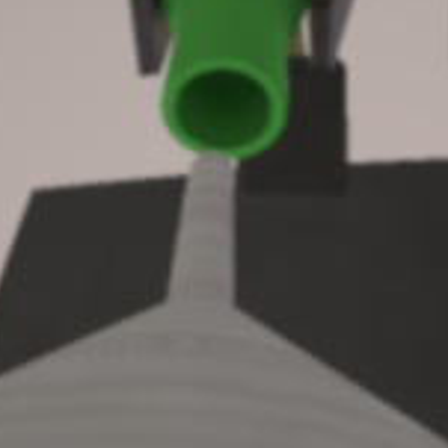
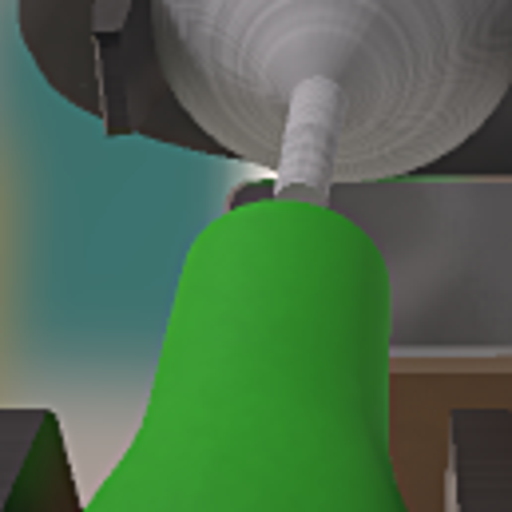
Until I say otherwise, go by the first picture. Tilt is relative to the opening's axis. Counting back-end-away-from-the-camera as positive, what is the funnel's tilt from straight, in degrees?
-3 degrees
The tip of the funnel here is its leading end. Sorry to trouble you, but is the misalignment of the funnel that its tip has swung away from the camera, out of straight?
Yes
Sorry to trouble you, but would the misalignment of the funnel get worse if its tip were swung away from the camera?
Yes
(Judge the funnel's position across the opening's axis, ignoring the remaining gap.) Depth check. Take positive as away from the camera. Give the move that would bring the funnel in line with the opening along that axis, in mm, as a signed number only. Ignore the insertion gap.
+2.5
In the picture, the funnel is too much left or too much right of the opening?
Too much left
